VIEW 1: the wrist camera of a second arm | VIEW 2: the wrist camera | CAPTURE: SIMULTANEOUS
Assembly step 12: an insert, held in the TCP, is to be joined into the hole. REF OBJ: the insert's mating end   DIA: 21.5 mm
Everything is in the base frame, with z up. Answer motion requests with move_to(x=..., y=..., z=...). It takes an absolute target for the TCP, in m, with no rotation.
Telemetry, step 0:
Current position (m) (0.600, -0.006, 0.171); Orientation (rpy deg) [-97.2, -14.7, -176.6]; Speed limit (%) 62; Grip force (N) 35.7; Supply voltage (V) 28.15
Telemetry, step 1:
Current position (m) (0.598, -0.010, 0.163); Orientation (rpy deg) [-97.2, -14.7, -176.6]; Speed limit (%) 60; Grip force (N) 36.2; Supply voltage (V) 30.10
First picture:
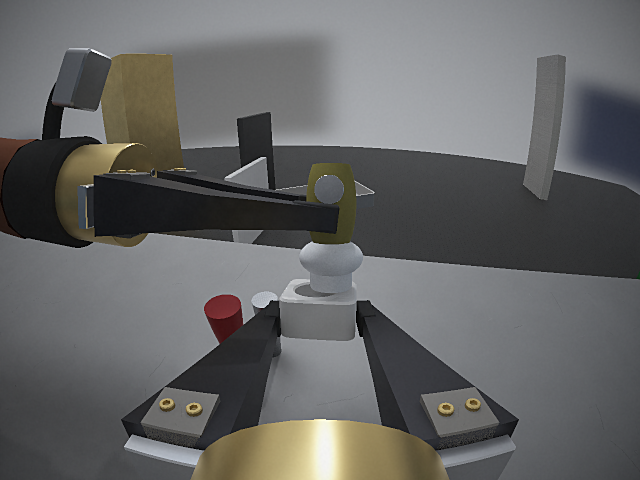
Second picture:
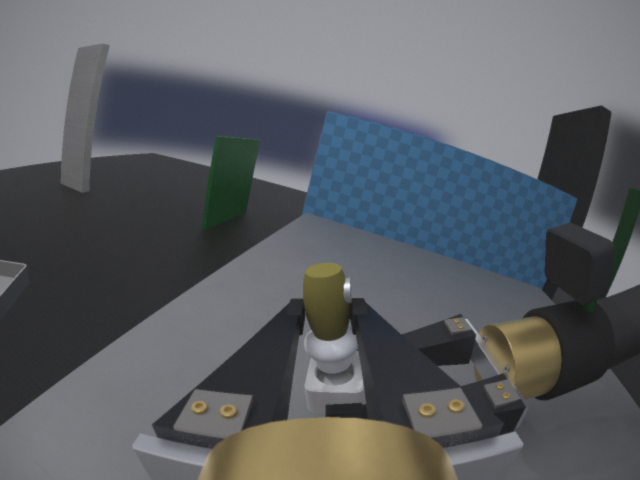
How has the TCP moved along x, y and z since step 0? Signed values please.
(-0.002, -0.004, -0.008)

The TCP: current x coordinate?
0.598 m
